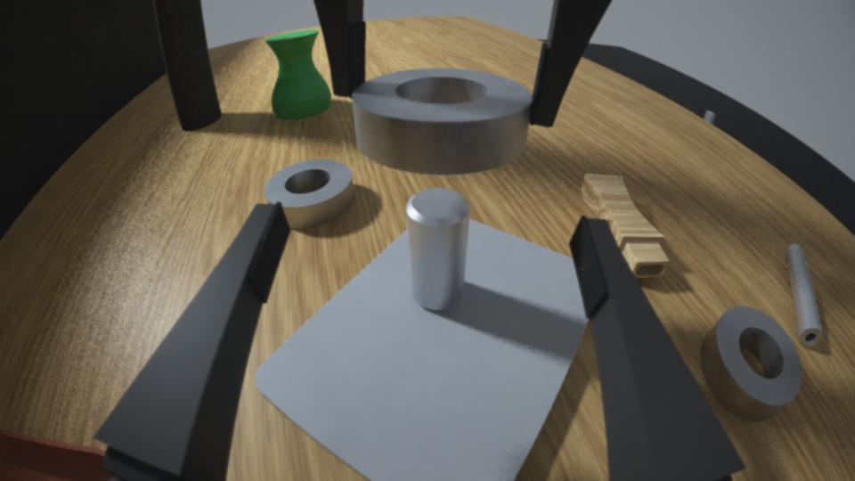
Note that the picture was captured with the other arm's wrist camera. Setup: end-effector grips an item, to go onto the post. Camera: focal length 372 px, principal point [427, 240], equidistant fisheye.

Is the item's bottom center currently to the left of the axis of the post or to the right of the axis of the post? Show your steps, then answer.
Bottom at [441, 133], post at [438, 202]
Gap along the axis ≈ 25.9 mm
Pushed straight on, it lands at [440, 193]
Its miss has a component of 2.4 px to the right
Scale that way ≈ 2.58 px/mm
Offset = 2.4 / 2.58 = 0.9 mm
So: Right
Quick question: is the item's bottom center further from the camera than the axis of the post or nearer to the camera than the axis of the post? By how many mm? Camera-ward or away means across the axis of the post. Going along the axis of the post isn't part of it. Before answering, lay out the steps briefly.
Bottom at [441, 133], post at [438, 202]
Gap along the axis ≈ 25.9 mm
Pushed straight on, it lands at [440, 193]
Its miss has a component of 8.7 px further from the camera
Scale that way ≈ 1.43 px/mm
Offset = 8.7 / 1.43 = 6.1 mm
So: Further, 6.1 mm
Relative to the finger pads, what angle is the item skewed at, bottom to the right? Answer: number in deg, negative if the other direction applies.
5
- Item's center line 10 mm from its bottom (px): [441, 107]
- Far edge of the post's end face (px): [438, 187]
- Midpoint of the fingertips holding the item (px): [442, 103]
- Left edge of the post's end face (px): [411, 201]
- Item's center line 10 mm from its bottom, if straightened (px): [441, 107]
